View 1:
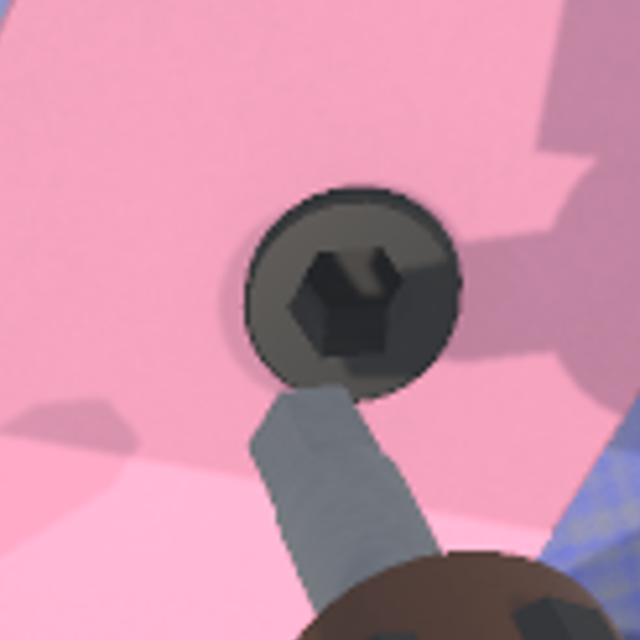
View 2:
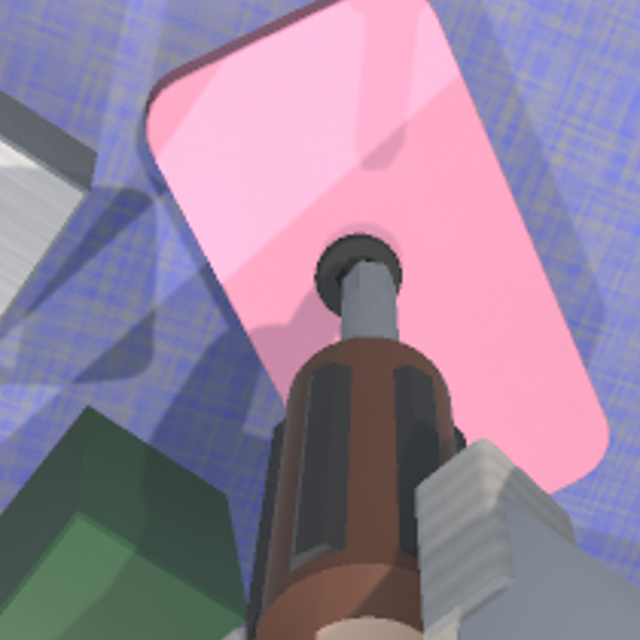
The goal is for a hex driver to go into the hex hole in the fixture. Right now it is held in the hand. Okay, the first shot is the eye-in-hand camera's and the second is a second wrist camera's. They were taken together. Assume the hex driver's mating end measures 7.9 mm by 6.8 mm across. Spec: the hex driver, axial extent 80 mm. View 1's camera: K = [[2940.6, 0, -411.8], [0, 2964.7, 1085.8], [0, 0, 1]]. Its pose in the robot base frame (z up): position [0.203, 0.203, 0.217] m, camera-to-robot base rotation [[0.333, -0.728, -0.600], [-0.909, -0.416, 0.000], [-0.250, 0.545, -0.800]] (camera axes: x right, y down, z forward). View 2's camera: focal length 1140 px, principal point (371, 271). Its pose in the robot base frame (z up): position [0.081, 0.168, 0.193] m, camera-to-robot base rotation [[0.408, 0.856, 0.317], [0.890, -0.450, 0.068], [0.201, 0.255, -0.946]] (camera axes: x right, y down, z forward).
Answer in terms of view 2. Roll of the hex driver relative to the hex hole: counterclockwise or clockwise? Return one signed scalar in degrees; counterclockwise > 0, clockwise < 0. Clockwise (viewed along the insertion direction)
-4
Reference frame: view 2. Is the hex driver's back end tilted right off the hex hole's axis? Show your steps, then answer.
Tip at (369, 282)
50 mm back along its center line: (368, 475)
If it were straight, that would be at (463, 406)
The difference has a component of 91.1 px left
At about 9.16 px/mm, that's 91.1 / 9.16 = 9.9 mm
Its back end leans asin(9.9 / 50) = 11° that way, so its tip points right
Final answer: no
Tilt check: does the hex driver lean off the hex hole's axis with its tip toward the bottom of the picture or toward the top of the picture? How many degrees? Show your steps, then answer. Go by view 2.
Tip at (369, 282)
50 mm back along its center line: (368, 475)
If it were straight, that would be at (463, 406)
The difference has a component of 67.0 px toward the bottom of the picture
At about 8.71 px/mm, that's 67.0 / 8.71 = 7.7 mm
Its back end leans asin(7.7 / 50) = 9° that way, so its tip points toward the top of the picture
Final answer: up, 9°
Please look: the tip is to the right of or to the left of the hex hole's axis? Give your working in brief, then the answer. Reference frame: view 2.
Tip at (369, 282), hex hole at (360, 279)
Gap along the axis ≈ 14.7 mm
Pushed straight in, it lands at (351, 257)
Its miss has a component of 9.0 px left
Scale that way ≈ 6.15 px/mm
Offset = 9.0 / 6.15 = 1.5 mm
Final answer: left
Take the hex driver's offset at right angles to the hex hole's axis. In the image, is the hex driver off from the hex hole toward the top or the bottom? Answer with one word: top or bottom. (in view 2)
top
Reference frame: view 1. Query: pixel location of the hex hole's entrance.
(350, 303)
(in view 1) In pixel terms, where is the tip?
(307, 435)
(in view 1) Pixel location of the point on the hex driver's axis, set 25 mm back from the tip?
(395, 619)
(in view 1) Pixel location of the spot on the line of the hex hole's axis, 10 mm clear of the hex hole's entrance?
(344, 356)
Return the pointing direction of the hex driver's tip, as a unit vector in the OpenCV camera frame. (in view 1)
[0.00, -0.59, 0.81]
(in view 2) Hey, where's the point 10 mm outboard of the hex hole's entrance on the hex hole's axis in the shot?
(372, 296)
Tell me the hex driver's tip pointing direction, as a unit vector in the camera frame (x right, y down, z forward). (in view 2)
[0.00, -0.41, 0.91]
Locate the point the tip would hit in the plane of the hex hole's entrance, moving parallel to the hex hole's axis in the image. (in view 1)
(319, 354)
